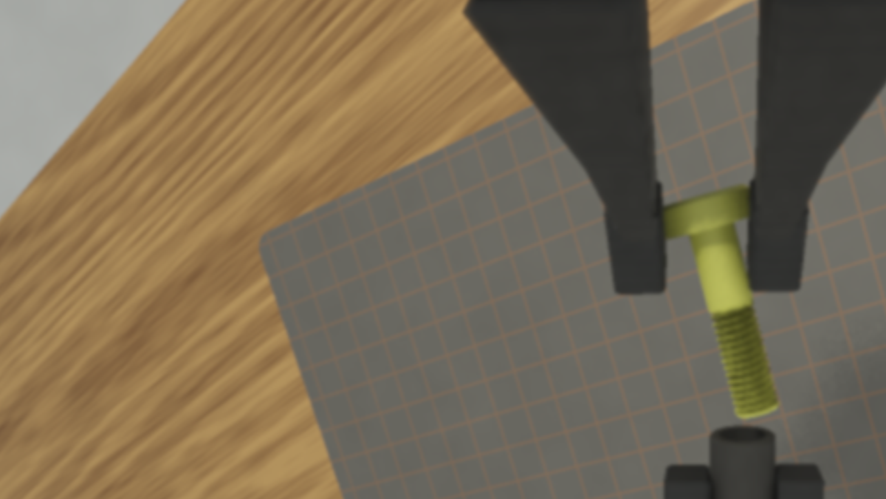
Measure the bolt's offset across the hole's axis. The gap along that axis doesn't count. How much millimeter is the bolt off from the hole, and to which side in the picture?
2.7 mm to the right
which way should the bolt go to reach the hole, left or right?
left
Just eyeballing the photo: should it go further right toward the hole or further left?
It should go further left.
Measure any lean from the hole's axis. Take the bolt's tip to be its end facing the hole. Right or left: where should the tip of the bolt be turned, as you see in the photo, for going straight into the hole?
left
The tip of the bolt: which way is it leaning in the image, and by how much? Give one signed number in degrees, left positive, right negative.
-14°
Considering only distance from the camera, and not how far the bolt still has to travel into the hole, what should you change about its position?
Move it farther from the camera
